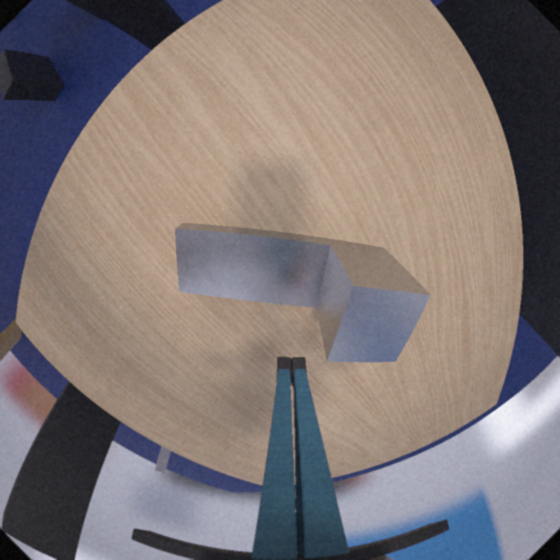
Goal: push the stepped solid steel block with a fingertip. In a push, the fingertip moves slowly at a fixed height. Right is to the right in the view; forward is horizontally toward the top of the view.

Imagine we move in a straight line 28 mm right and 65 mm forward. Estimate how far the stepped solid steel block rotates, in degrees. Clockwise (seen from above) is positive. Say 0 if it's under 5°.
0

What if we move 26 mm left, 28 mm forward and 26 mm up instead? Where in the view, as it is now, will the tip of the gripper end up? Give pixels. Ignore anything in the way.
[238, 362]
